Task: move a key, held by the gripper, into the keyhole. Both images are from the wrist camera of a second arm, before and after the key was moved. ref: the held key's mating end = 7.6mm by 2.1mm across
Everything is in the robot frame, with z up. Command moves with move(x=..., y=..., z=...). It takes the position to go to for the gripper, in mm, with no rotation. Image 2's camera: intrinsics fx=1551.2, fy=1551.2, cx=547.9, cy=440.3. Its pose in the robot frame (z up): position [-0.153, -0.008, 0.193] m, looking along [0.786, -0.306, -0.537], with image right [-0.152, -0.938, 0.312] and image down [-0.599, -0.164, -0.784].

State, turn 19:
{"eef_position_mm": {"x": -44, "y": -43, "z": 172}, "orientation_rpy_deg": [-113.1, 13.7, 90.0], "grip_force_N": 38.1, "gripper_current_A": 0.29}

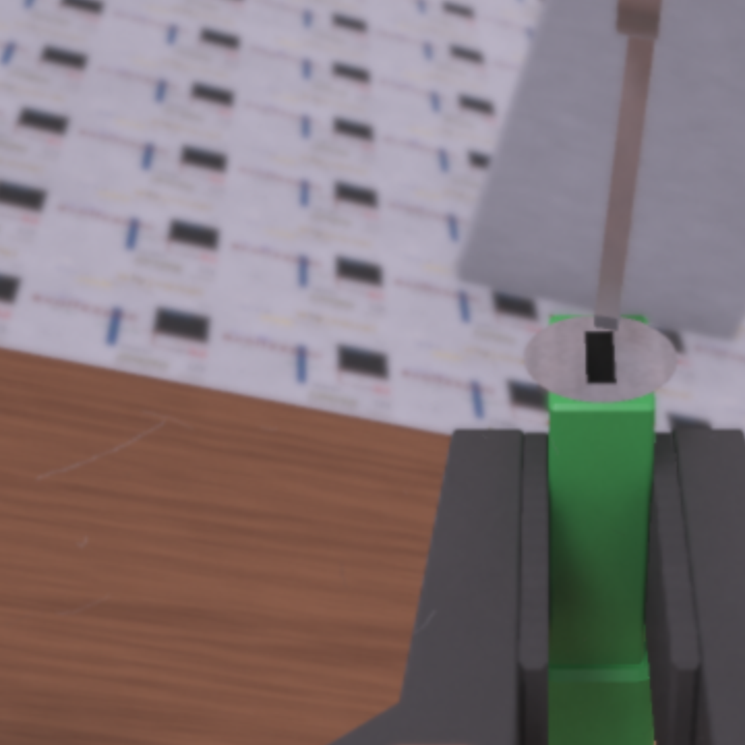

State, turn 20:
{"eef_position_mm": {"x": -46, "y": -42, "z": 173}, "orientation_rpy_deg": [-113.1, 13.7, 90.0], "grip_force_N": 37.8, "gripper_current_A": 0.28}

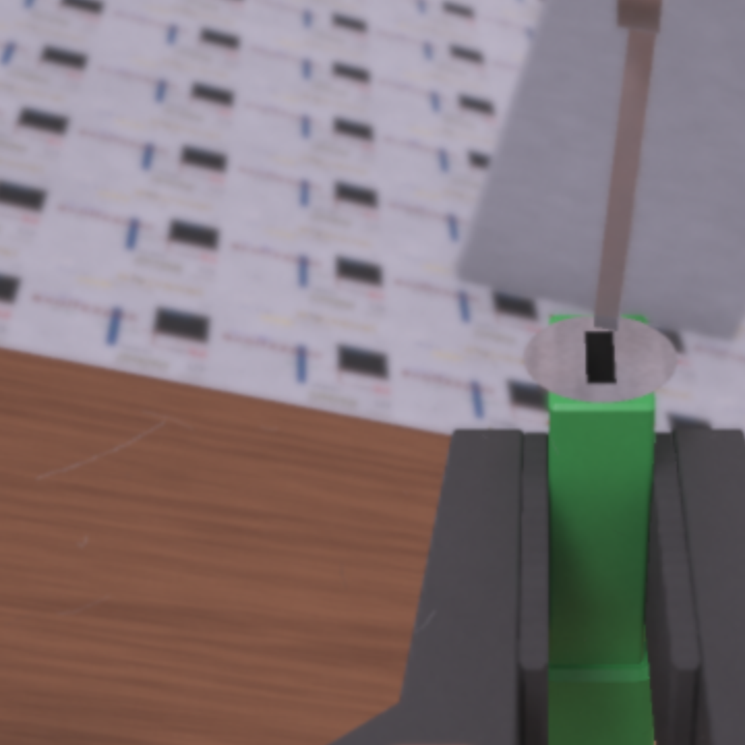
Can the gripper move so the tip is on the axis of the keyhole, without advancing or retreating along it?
move(x=-47, y=-41, z=173)
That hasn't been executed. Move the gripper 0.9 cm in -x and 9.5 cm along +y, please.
move(x=-55, y=53, z=173)
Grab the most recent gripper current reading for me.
0.28 A
